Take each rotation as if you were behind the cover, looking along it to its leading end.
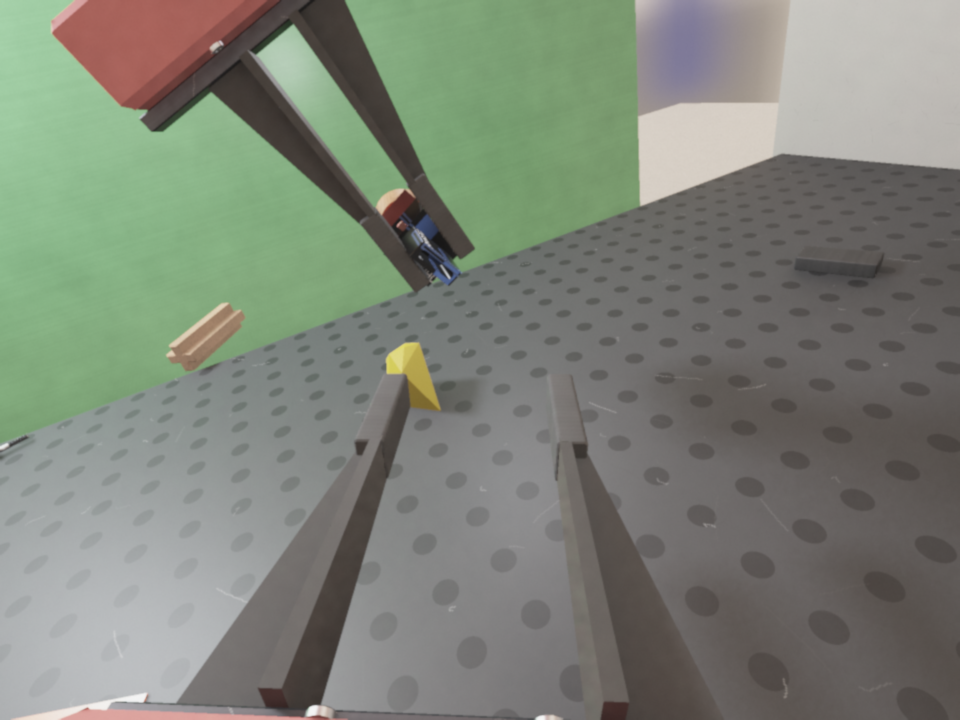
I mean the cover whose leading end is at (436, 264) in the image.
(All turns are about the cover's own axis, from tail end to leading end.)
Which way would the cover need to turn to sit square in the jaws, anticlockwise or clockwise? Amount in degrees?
12 degrees anticlockwise

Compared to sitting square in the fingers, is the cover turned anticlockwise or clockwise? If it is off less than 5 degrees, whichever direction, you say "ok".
clockwise
